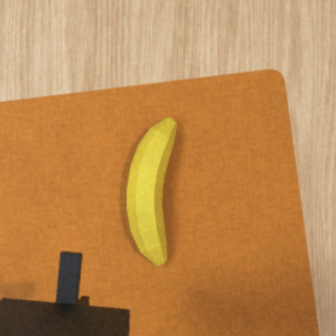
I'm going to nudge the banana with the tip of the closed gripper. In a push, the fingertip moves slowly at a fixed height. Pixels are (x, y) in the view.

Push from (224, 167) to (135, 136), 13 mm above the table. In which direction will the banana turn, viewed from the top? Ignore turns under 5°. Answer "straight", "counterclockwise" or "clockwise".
counterclockwise
